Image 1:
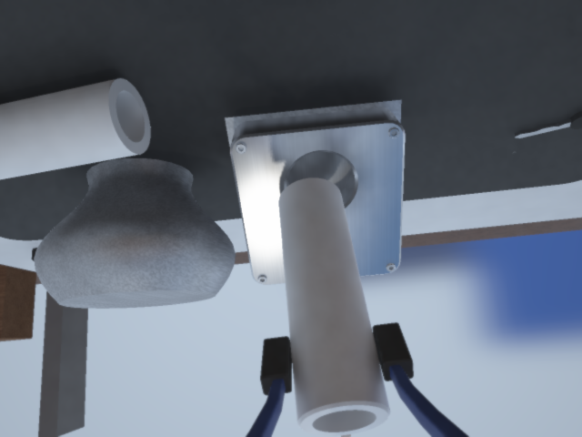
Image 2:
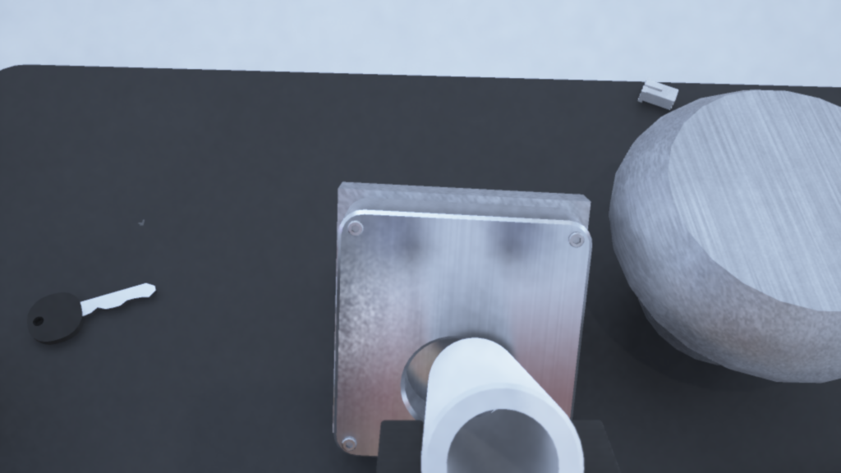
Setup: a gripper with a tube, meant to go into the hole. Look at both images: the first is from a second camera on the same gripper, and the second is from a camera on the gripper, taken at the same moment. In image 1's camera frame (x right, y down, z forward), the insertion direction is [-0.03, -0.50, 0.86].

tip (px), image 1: (310, 201)
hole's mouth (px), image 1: (321, 185)
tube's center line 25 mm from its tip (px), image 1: (316, 243)
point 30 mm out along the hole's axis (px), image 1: (327, 217)
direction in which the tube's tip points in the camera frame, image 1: [-0.08, -0.73, 0.67]
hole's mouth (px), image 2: (454, 386)
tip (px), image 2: (474, 384)
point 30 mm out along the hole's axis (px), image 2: (457, 433)
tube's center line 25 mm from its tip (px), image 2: (479, 398)
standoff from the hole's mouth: 7.2 mm
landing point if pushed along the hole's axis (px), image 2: (473, 375)
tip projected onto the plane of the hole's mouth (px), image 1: (309, 194)

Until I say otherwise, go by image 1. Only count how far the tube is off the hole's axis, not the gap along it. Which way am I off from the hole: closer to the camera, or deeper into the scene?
Deeper into the scene.

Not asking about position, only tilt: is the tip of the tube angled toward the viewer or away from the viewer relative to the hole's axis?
toward

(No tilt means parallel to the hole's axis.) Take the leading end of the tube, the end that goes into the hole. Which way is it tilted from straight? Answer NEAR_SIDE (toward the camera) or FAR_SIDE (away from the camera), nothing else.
NEAR_SIDE
